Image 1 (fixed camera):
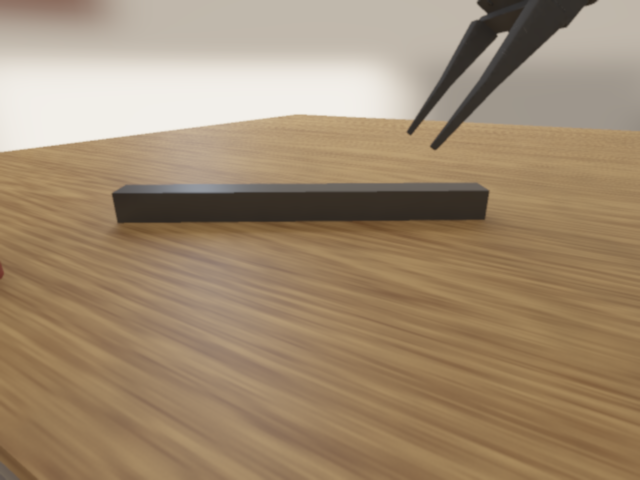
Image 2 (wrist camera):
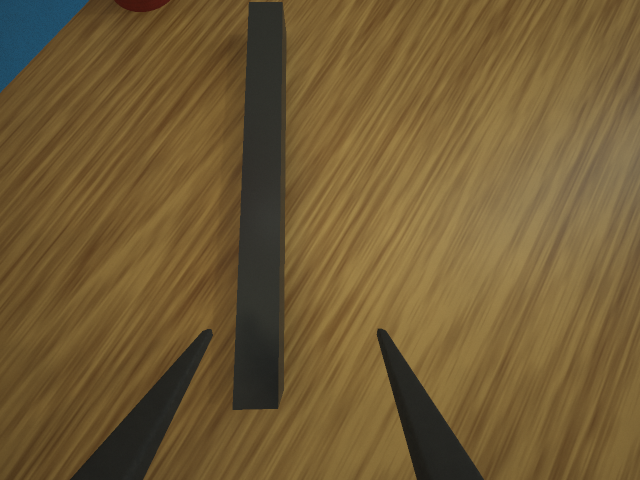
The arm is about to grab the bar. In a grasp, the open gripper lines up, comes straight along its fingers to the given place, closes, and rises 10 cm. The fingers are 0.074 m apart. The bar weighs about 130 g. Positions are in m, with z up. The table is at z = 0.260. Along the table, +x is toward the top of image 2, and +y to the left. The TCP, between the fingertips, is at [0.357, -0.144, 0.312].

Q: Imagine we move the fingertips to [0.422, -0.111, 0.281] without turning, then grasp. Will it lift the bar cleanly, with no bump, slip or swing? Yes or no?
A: Yes
